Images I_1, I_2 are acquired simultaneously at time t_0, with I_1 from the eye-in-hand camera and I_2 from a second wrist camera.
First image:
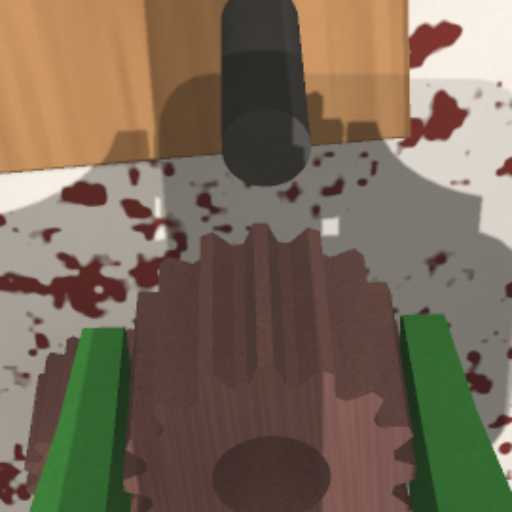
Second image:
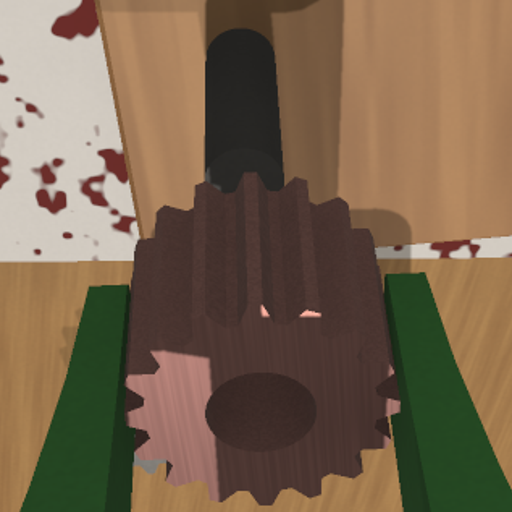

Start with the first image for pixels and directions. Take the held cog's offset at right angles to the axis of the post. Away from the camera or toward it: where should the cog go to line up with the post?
Toward it
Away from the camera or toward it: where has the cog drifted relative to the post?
Away from it
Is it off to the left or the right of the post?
left
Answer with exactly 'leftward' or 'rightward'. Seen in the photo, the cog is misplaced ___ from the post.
leftward
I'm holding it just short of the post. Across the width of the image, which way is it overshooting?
To the left.
